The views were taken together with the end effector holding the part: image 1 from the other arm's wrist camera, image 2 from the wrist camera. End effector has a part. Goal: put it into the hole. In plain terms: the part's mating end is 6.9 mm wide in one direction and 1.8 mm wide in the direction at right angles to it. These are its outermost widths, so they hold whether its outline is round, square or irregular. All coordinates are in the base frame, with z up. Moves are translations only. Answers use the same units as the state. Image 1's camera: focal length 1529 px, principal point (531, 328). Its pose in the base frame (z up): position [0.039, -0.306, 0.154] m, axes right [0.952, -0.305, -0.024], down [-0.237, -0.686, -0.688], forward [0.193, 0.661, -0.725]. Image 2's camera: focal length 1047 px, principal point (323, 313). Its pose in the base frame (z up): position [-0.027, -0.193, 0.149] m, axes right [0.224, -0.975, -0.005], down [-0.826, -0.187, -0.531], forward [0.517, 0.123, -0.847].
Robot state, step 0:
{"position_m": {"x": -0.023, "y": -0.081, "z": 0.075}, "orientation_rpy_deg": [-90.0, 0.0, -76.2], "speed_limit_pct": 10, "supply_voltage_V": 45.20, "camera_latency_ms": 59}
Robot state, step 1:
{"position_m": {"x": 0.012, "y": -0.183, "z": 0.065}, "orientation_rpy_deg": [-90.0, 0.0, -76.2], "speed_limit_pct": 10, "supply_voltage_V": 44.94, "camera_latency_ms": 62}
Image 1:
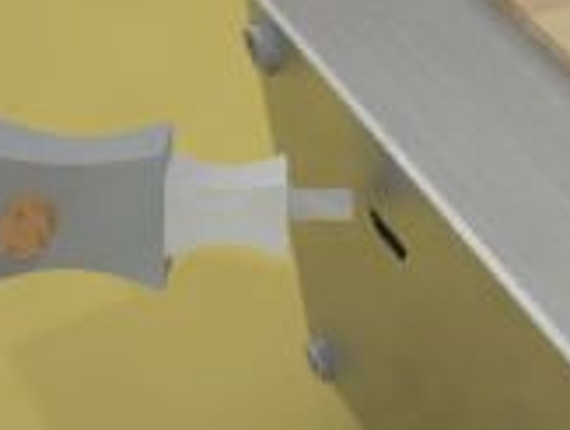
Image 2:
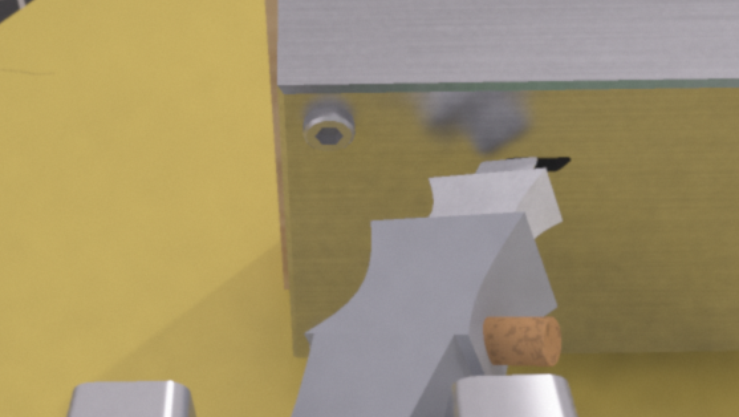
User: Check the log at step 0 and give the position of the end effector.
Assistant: {"x": -0.023, "y": -0.081, "z": 0.075}

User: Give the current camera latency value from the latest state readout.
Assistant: 62 ms

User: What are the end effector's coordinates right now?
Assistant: {"x": 0.012, "y": -0.183, "z": 0.065}

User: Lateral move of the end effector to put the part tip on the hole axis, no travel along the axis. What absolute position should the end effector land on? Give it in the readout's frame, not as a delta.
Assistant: {"x": 0.013, "y": -0.186, "z": 0.063}
